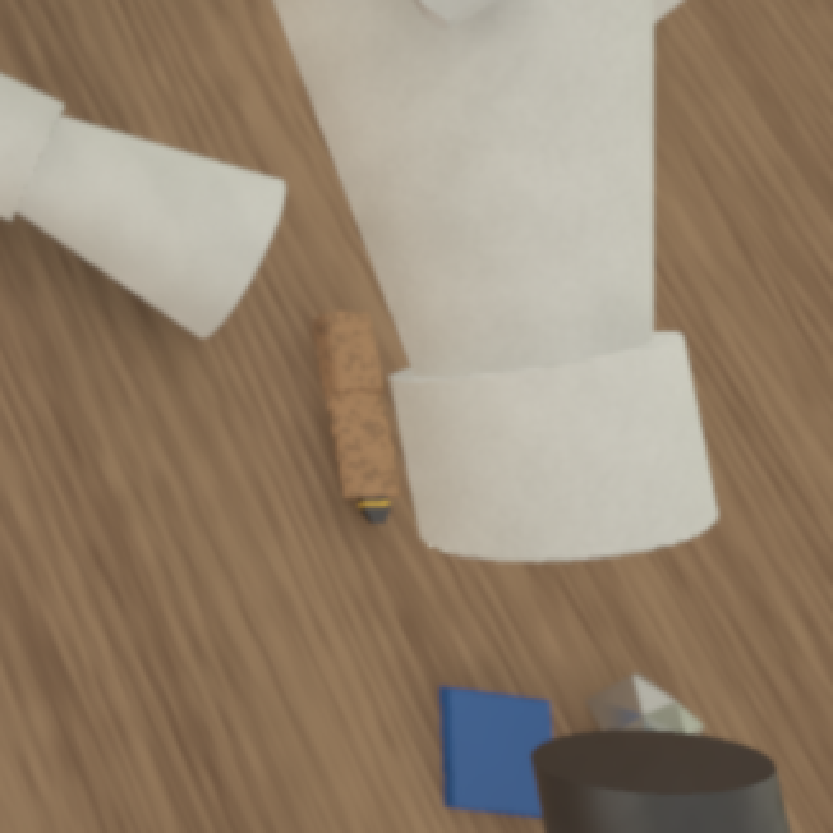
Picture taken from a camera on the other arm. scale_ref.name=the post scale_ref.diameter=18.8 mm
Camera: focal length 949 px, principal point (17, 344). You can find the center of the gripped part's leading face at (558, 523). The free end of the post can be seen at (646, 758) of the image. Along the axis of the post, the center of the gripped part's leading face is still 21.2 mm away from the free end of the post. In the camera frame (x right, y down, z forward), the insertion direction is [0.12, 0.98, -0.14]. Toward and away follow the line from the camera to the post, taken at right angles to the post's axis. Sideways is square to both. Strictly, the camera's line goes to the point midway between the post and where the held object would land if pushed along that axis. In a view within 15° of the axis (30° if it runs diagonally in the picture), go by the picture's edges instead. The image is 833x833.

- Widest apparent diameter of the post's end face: 245 px
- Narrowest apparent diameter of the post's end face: 64 px
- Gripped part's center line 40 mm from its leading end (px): (481, 121)
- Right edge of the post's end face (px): (774, 762)
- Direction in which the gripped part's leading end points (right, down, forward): [0.19, 0.98, 0.00]
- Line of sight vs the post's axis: 74°
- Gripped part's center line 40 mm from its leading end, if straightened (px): (481, 134)
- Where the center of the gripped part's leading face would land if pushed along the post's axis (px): (603, 750)
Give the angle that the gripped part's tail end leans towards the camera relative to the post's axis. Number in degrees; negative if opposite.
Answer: +9
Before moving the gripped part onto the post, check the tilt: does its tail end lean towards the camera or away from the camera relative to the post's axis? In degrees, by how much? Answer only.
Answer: Towards, 9°
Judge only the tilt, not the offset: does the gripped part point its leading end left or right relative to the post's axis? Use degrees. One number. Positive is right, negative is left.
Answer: 0
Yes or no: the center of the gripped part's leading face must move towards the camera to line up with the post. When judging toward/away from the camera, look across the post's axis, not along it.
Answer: Yes
